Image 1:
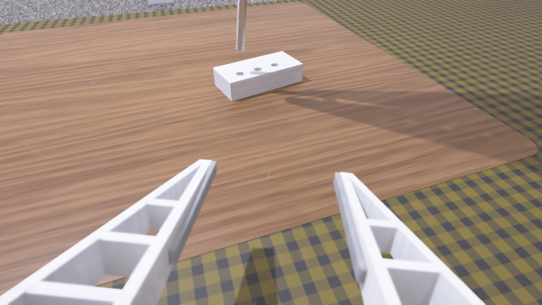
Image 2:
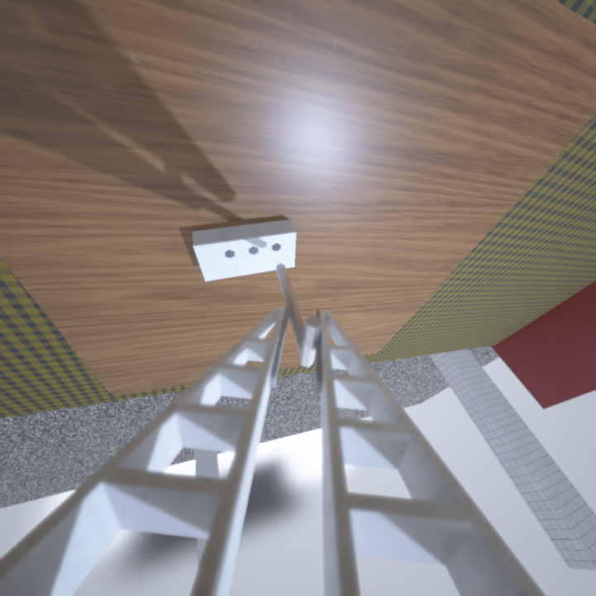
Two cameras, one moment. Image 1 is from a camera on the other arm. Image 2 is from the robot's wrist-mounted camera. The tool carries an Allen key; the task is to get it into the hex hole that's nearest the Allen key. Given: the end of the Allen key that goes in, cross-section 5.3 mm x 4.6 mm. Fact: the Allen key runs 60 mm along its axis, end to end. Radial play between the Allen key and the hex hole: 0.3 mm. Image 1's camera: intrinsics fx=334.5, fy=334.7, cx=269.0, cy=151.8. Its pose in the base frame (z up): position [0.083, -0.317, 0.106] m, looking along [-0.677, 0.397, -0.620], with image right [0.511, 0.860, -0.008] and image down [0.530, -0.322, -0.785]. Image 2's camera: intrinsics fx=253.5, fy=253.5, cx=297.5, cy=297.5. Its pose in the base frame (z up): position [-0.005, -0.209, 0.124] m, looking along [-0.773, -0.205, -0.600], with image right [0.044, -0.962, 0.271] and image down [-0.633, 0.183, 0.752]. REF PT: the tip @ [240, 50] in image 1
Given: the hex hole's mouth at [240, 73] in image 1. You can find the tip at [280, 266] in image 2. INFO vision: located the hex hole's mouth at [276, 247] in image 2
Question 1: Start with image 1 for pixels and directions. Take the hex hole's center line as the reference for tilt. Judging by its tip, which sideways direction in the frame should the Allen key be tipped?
Right
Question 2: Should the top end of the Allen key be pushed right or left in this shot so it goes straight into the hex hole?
Left.
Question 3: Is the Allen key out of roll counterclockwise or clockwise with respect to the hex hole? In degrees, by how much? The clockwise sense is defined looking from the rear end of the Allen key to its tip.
Hard to tell from this view: somewhere between 19° clockwise and 10° counterclockwise. A closer look or another angle would help.
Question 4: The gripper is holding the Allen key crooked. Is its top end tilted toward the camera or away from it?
toward
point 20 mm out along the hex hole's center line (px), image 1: [238, 42]
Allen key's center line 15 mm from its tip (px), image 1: [241, 26]
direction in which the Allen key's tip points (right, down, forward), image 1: [-0.10, 0.73, 0.68]
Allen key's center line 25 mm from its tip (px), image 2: [289, 298]
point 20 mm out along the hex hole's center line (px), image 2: [284, 271]
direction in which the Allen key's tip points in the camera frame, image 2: [-0.22, -0.68, 0.70]
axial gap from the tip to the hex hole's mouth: 14.9 mm
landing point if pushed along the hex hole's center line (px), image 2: [274, 249]
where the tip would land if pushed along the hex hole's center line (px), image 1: [241, 72]
